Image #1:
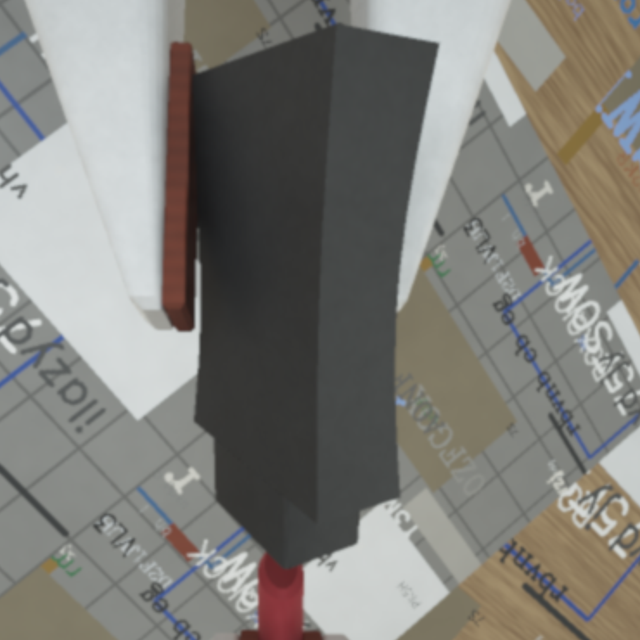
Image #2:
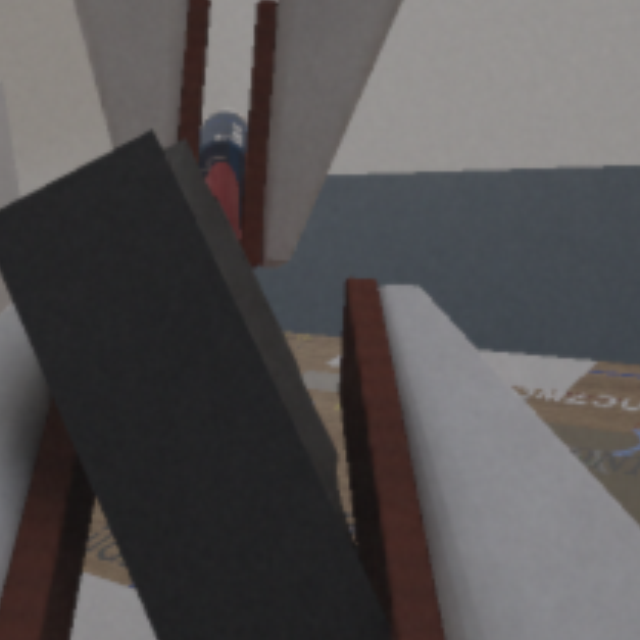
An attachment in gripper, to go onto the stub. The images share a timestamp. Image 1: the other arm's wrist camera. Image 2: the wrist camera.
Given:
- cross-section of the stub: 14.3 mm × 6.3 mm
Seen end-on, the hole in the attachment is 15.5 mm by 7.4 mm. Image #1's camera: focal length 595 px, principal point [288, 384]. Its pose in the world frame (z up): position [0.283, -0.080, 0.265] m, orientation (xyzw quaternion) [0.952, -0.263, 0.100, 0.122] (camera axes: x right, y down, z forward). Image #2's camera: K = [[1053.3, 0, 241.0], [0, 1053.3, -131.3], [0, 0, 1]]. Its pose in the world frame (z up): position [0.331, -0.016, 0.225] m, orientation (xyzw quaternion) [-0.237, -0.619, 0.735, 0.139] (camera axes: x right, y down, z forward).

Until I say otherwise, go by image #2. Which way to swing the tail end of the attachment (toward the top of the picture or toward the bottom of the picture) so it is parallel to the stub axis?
Down
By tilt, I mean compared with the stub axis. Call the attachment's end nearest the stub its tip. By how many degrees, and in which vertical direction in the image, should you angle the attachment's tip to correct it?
7° up
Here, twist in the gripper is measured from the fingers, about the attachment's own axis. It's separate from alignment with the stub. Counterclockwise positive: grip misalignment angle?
+29°
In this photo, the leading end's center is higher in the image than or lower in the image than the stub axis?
Higher
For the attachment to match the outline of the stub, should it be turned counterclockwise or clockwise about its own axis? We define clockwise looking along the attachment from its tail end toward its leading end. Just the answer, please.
Clockwise
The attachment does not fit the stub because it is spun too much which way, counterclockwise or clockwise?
counterclockwise
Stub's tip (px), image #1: [281, 564]
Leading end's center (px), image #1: [282, 520]
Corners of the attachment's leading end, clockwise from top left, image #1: [213, 499], [281, 481], [360, 544], [284, 572]
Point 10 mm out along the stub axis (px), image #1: [281, 495]
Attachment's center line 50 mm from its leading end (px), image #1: [289, 95]
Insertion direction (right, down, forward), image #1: [-0.01, 0.98, 0.19]
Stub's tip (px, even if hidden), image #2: [210, 307]
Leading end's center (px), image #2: [209, 304]
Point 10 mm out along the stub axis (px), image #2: [208, 336]
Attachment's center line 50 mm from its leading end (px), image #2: [191, 431]
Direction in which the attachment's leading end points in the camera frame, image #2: [-0.01, 0.26, 0.97]
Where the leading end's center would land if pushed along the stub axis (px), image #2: [211, 286]
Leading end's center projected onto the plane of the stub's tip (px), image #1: [281, 573]
